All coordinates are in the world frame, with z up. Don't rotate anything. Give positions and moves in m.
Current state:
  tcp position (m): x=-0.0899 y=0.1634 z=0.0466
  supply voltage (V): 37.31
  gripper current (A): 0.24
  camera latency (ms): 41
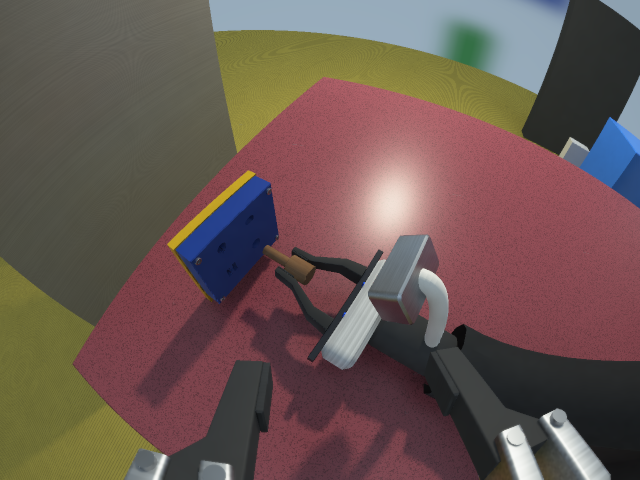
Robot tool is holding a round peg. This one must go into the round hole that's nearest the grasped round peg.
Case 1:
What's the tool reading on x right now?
-0.0899 m
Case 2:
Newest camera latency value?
41 ms
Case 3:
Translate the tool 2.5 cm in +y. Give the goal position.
x=-0.0899 y=0.1884 z=0.0466
